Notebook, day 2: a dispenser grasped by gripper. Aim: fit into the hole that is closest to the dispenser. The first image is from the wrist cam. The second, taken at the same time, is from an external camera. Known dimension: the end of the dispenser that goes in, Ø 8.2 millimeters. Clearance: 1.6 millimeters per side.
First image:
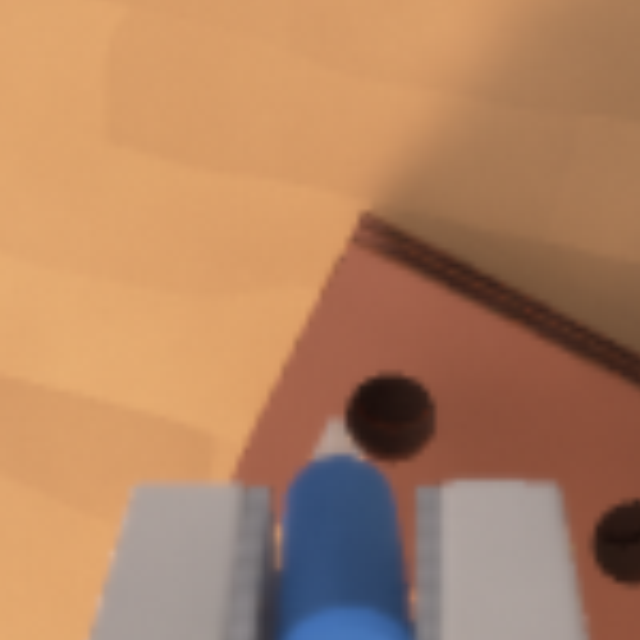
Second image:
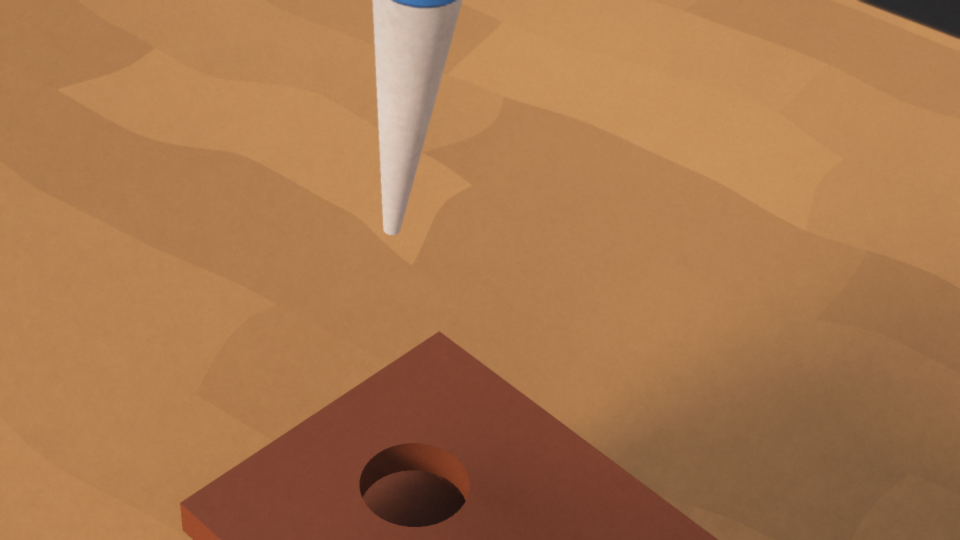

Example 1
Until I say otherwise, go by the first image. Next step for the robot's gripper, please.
Tilt the dispenser's back end 4° left, pivoting on its tip. Move the dispenser 5.0 mm right and 6.3 mm down in the image. Then push it straight in.
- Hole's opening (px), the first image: (390, 418)
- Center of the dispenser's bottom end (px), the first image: (335, 425)
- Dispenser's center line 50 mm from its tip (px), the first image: (343, 581)
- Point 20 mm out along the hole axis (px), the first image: (385, 460)
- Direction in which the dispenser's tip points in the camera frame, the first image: [-0.08, -0.37, 0.93]
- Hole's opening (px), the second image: (414, 484)
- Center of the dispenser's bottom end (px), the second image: (391, 229)
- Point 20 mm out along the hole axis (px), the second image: (418, 348)
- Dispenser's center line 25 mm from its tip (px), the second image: (414, 22)
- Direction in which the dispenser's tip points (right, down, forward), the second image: [-0.11, 0.71, 0.69]
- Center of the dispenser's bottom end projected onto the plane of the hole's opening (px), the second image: (388, 429)
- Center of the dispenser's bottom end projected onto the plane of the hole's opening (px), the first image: (349, 369)

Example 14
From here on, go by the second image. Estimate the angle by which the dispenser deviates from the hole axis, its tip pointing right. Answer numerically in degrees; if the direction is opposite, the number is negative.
-4

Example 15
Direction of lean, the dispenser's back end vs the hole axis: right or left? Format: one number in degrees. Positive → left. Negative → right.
-4
